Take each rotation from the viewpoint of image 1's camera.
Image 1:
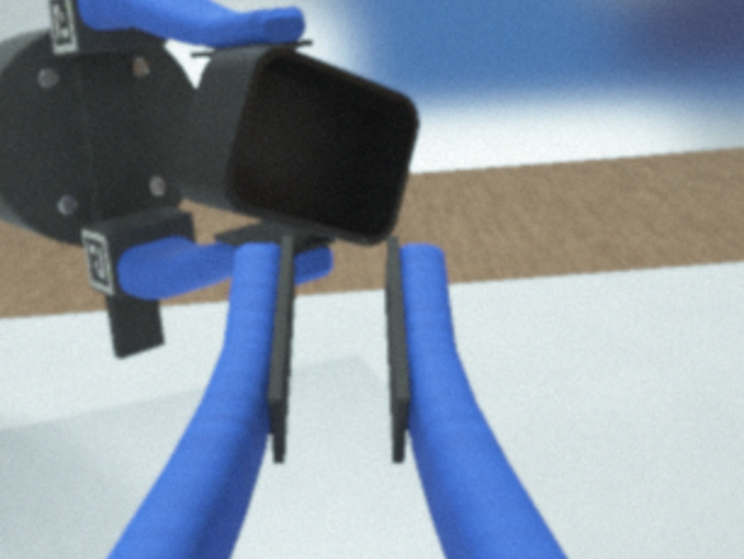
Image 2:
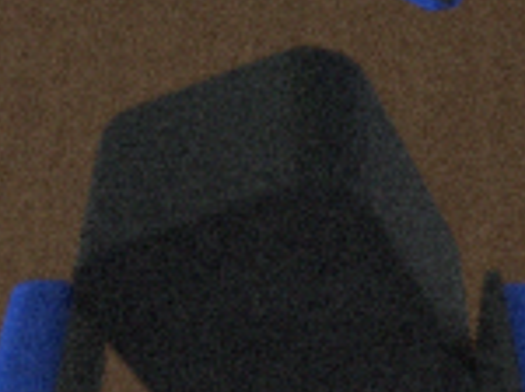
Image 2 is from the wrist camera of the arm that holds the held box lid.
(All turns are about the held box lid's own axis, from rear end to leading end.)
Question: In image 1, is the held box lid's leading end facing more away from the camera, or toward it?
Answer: toward
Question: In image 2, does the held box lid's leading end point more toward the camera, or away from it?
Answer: away
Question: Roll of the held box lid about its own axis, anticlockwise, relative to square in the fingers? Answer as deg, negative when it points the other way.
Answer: -25
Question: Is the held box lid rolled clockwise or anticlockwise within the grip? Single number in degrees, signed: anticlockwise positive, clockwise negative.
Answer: -25
